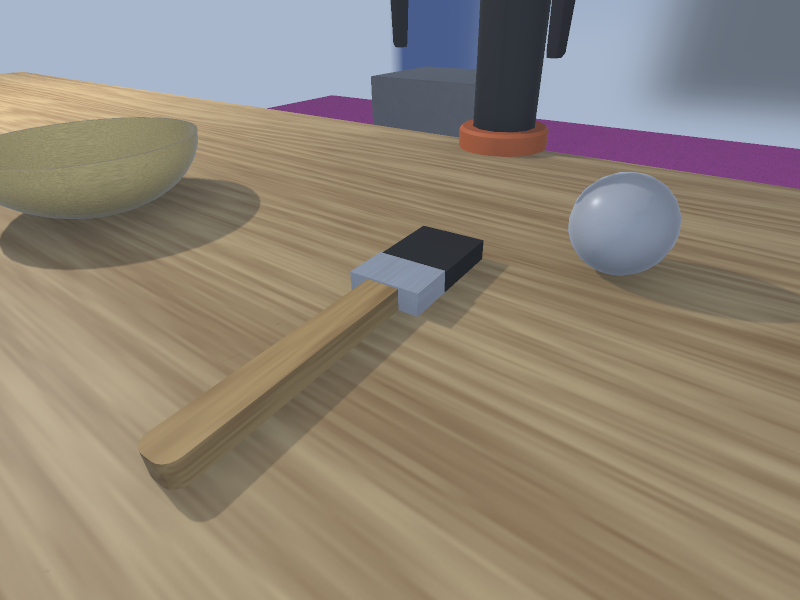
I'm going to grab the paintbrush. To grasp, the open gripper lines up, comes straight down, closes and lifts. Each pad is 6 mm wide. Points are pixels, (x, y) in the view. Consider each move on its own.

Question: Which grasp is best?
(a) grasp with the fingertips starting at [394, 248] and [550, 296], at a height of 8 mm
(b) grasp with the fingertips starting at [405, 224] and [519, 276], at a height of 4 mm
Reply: (a)
